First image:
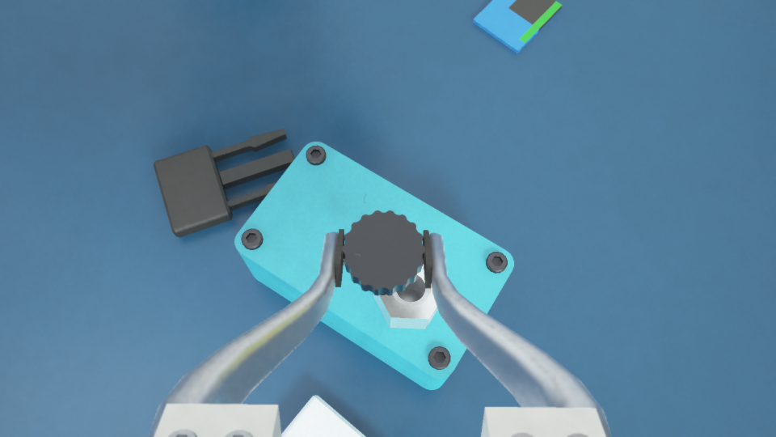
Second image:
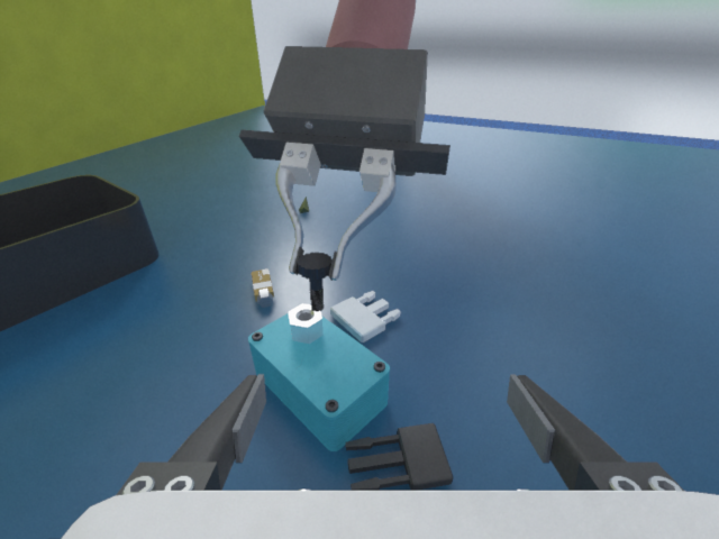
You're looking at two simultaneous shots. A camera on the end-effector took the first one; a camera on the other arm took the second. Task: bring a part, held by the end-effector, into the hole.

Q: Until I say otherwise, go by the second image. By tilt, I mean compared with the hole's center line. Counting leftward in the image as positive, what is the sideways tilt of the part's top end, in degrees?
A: -2°
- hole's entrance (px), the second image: [305, 315]
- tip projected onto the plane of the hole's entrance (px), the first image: [383, 288]
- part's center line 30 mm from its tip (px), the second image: [315, 265]
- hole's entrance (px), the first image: [411, 286]

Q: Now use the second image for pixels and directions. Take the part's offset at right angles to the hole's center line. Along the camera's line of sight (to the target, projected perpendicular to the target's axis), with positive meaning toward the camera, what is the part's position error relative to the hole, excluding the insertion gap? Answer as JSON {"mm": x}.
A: {"mm": 3}

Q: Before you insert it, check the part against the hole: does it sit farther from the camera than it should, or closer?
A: Closer
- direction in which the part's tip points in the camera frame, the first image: [-0.01, 0.32, 0.95]
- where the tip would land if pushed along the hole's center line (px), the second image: [318, 316]
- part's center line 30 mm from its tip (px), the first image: [383, 252]
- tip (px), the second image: [317, 308]
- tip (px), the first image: [383, 282]
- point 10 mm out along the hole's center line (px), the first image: [413, 276]

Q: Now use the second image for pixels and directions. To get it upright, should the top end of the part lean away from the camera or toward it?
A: toward
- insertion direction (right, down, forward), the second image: [0.00, 0.84, 0.55]
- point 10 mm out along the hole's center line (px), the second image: [303, 302]
